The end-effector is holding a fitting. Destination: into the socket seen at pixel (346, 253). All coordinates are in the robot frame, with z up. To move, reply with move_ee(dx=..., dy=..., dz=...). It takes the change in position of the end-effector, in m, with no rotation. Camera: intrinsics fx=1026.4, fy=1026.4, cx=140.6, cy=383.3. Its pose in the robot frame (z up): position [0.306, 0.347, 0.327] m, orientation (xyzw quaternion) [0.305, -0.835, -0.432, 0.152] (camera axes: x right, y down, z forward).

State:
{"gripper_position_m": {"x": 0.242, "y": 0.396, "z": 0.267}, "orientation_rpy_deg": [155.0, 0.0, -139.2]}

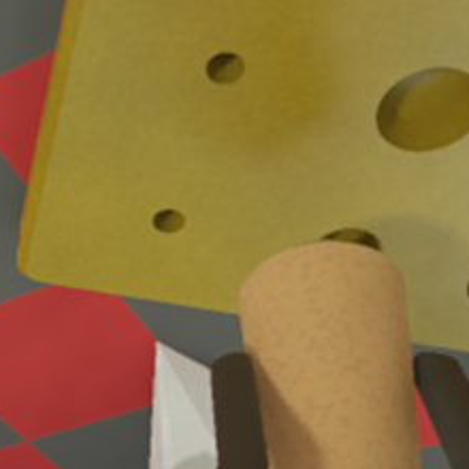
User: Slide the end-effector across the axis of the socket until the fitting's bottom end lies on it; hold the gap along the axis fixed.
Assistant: move_ee(dx=-0.011, dy=0.004, dz=0.000)

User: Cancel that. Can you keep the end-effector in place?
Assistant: move_ee(dx=0.000, dy=0.000, dz=0.000)
